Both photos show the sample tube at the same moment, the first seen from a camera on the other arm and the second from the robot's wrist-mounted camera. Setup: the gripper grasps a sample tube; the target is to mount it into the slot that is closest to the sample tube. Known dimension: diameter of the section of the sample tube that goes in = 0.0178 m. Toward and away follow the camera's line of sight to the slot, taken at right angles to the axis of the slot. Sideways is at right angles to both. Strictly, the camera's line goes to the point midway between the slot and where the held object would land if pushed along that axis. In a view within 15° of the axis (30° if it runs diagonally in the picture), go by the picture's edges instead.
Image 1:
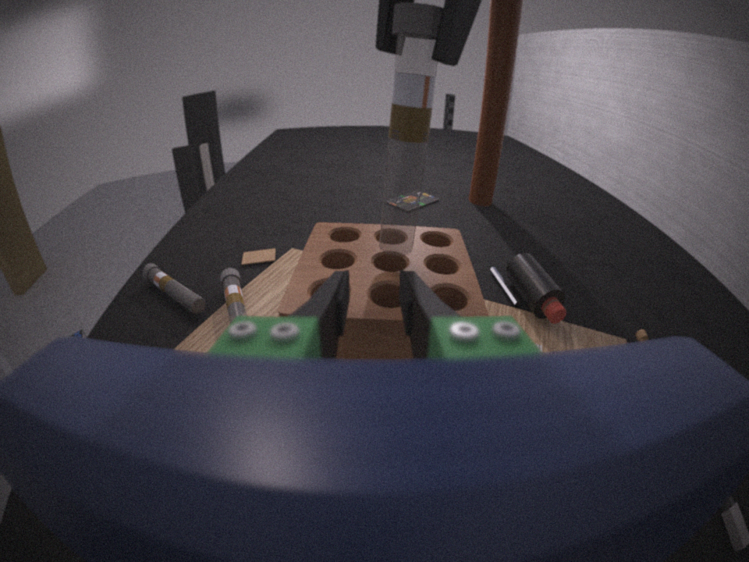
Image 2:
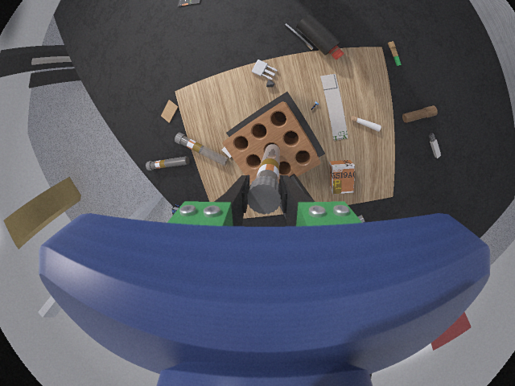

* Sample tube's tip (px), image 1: (395, 247)
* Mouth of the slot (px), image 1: (390, 260)
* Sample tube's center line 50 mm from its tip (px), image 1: (406, 156)
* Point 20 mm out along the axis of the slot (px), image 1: (392, 227)
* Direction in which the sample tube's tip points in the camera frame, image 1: [-0.07, 0.79, 0.61]
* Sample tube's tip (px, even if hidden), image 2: (272, 151)
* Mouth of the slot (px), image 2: (271, 150)
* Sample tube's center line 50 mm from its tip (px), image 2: (270, 164)
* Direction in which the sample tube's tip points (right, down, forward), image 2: [0.09, -0.41, 0.91]
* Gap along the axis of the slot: 8 mm
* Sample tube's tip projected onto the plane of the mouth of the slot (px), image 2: (273, 149)
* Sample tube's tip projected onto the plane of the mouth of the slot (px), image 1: (394, 261)
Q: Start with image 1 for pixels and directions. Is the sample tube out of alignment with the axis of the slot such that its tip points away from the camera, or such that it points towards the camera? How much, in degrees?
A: Away, 2 deg
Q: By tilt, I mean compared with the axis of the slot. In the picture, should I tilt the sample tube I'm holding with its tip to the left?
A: No
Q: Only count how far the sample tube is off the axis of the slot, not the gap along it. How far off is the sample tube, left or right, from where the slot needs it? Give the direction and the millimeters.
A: 2 mm right
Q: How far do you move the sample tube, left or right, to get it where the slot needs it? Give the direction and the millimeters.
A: 2 mm left
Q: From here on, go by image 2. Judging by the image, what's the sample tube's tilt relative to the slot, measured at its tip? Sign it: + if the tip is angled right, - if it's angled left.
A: -3°
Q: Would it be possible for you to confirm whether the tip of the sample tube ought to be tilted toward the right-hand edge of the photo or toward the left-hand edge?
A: It ought to be tilted toward the right-hand edge.
